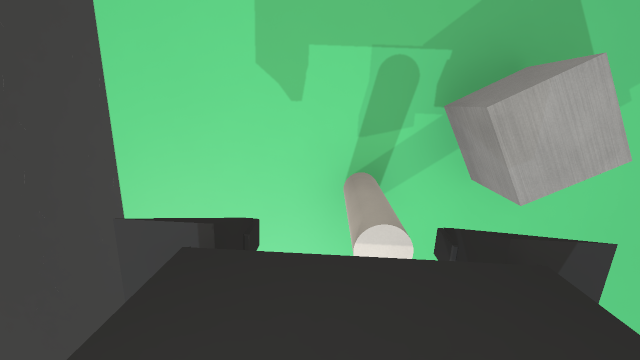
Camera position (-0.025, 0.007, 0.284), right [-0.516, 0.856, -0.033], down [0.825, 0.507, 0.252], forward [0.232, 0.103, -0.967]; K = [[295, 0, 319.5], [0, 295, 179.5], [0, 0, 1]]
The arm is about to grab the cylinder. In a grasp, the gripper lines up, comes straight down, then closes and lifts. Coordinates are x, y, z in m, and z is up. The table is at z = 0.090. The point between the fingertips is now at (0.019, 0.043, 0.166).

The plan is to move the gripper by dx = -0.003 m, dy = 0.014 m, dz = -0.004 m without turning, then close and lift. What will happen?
It's held firmly, and lifts cleanly.

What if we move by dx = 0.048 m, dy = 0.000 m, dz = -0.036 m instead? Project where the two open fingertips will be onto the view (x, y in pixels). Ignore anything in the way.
(235, 269) and (364, 276)

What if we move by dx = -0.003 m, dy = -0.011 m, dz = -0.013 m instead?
(248, 204) and (409, 212)

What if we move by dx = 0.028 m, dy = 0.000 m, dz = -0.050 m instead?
(257, 233) and (379, 239)

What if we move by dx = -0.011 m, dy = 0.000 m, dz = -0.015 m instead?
(277, 200) and (438, 208)

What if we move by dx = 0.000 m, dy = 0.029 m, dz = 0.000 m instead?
(317, 263) and (489, 272)

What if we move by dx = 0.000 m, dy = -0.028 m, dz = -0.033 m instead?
(229, 180) and (371, 187)
